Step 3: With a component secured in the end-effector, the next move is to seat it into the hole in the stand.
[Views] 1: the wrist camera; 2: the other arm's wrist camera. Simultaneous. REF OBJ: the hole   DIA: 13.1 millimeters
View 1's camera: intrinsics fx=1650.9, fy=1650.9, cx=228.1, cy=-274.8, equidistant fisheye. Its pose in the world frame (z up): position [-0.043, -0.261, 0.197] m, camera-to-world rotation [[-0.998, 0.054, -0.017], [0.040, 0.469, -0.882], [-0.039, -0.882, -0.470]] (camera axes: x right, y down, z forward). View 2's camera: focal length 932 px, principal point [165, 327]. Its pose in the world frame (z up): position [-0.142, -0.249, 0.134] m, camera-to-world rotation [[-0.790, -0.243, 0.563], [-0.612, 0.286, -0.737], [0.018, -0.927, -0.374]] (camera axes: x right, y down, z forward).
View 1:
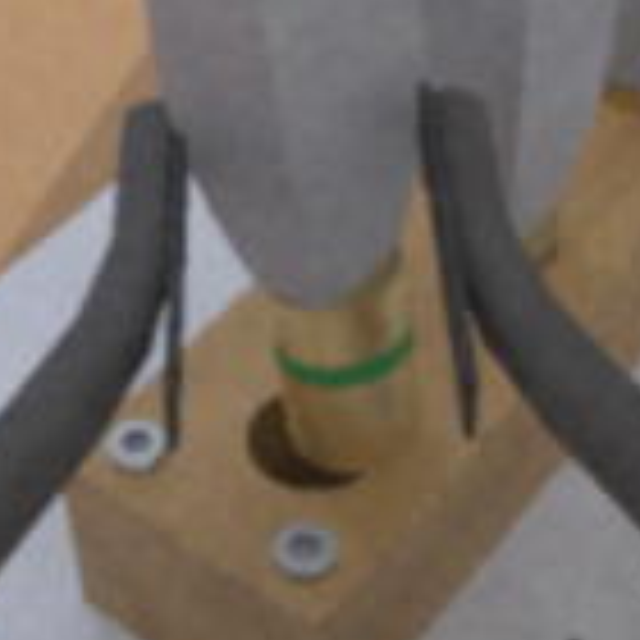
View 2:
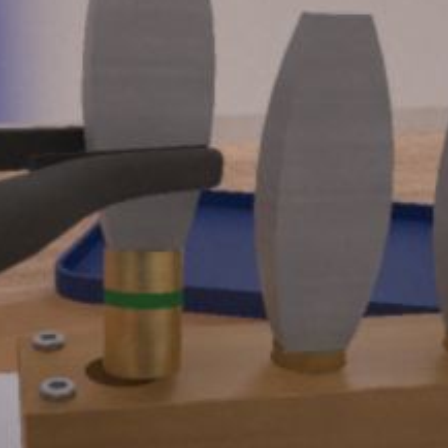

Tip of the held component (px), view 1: [359, 427]
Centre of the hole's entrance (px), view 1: [314, 437]
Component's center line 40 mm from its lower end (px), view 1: [298, 77]
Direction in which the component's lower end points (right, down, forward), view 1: [0.16, 0.93, 0.32]
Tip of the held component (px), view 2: [142, 370]
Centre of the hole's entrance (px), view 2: [123, 370]
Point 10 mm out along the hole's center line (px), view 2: [123, 314]
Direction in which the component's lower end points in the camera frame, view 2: [-0.02, 0.98, 0.18]
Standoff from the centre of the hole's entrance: 1 mm
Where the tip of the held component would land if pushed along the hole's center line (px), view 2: [142, 377]
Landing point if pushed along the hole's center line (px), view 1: [358, 435]

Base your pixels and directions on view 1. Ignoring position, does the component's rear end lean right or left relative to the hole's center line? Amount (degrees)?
Left, 8°

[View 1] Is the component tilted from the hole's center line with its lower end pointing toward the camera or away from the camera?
Toward

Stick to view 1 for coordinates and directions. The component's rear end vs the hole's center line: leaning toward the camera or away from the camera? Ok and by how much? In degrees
Away, 8°
